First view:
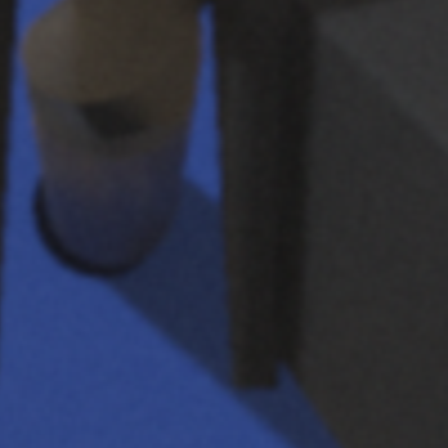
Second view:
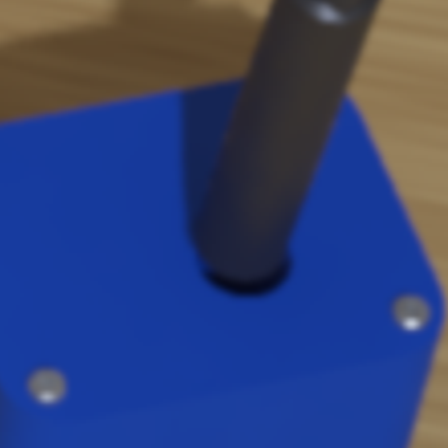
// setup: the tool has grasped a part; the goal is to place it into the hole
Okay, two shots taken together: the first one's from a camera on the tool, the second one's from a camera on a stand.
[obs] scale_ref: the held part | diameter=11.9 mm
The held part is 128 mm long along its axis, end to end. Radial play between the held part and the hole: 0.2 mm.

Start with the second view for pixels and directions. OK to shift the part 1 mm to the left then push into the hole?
Not yet. That move goes the wrong way. Tilt the part's top 5° to the left and 3° further from the camera, pivoting on its leading end. Shift the part 1 mm to the right. Then guide it straight in.
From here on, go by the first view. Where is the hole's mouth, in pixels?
(100, 207)
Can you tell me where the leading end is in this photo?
(112, 196)
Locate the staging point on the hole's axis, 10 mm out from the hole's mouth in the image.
(110, 188)
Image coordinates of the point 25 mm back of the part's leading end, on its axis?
(112, 148)
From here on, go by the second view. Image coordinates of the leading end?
(237, 245)
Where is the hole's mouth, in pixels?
(243, 258)
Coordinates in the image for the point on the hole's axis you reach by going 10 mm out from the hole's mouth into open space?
(253, 210)
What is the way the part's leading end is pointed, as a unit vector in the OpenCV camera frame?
[-0.09, 0.60, 0.79]
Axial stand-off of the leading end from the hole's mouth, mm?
2 mm
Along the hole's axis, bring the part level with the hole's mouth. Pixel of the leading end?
(235, 255)
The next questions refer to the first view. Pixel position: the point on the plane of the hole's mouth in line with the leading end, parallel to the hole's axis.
(110, 200)
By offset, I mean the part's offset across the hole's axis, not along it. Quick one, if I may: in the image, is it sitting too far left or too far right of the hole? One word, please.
right
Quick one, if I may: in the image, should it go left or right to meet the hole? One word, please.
left
